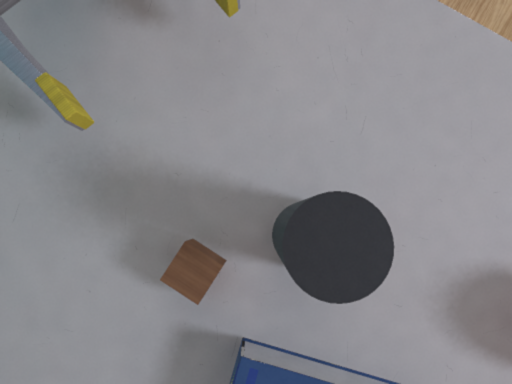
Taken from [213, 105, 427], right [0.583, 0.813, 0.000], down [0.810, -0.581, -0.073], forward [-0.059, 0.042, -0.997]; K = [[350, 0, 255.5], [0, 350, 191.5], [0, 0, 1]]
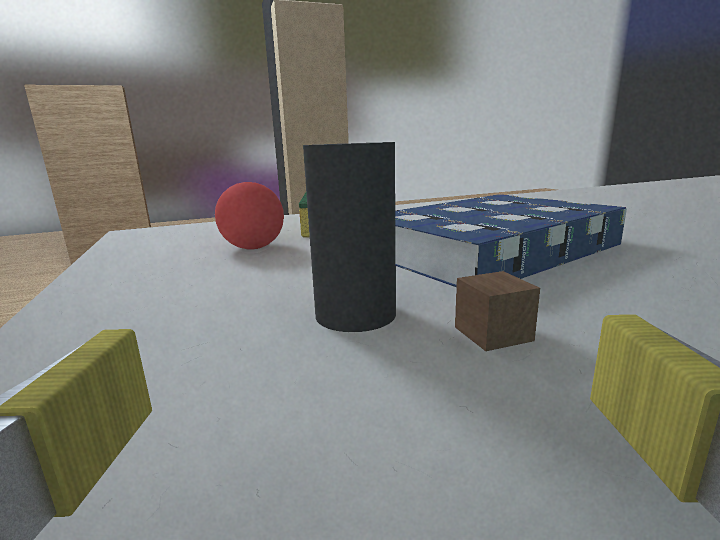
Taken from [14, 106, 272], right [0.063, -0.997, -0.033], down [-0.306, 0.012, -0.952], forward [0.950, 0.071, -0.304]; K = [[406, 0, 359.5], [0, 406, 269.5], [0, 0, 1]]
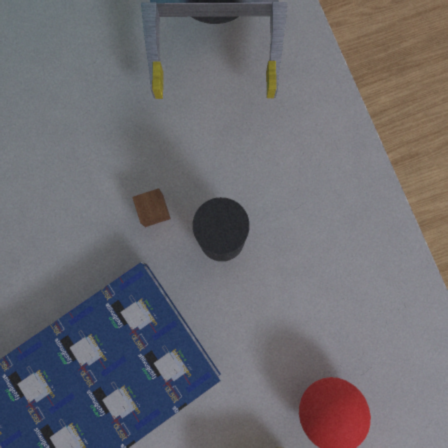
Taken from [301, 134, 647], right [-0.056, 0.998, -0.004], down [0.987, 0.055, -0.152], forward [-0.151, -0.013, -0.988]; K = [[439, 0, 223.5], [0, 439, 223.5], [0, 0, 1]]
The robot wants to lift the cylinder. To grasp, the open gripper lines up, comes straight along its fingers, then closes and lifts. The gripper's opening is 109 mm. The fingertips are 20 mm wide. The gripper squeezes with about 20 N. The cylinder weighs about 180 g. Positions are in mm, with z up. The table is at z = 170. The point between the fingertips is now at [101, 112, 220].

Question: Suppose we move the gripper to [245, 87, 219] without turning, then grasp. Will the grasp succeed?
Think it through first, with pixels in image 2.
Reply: Open fingertips: [327, 238] and [516, 232]
Their height above the table: 49 mm
Way in: a finger hits the cylinder at [322, 227].
Answer: No.
